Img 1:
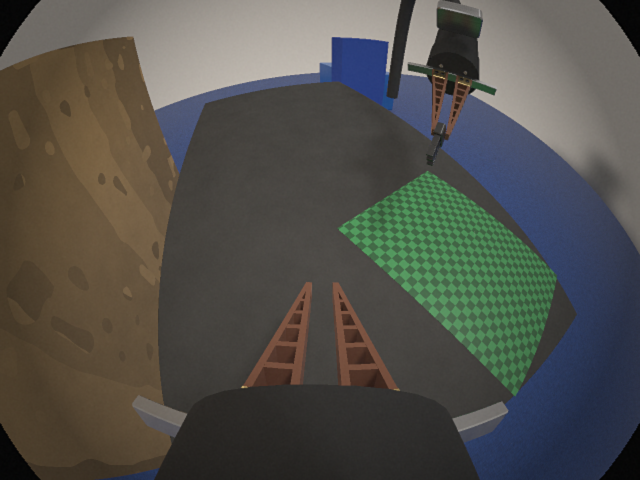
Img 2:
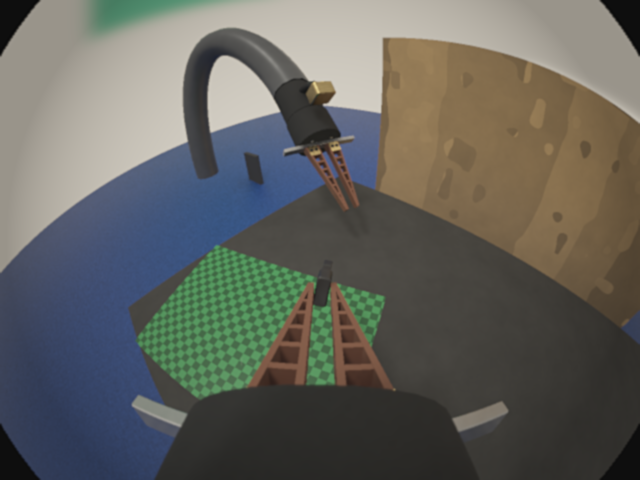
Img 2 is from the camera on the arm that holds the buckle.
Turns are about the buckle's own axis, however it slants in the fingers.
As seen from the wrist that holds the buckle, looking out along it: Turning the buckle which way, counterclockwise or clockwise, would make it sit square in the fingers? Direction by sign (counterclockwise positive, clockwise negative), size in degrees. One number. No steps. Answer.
9
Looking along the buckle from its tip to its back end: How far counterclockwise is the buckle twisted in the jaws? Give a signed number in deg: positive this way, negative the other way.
9
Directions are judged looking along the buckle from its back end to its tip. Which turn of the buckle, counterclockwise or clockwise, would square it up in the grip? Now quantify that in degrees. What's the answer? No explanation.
9° counterclockwise
